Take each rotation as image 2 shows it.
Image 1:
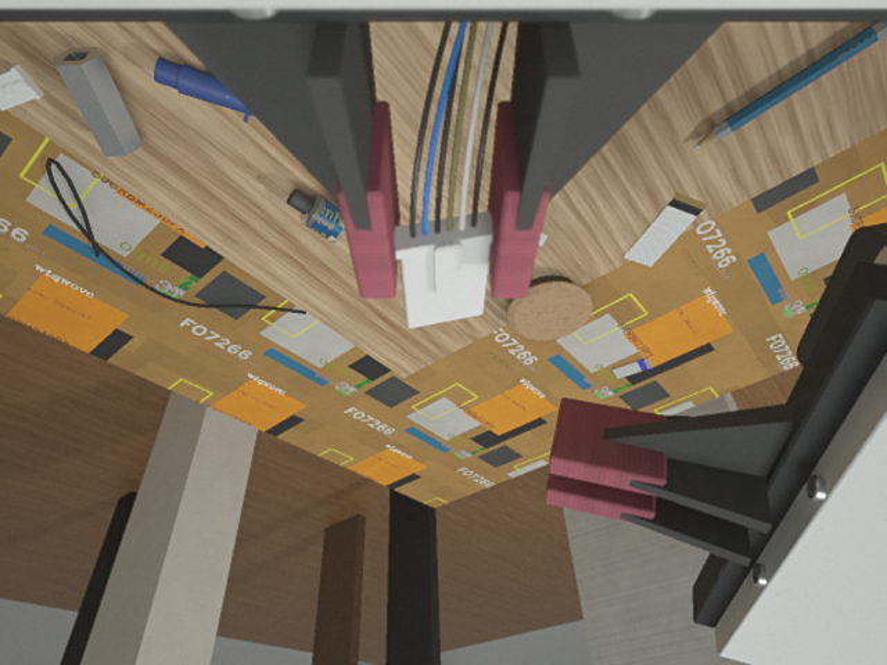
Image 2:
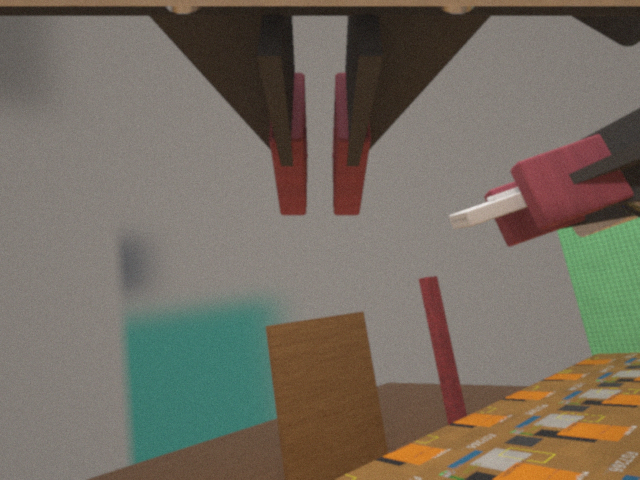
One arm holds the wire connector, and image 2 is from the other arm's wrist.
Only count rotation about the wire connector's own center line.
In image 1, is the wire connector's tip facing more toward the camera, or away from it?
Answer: Away

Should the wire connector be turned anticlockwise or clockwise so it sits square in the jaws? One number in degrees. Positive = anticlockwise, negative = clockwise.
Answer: +13
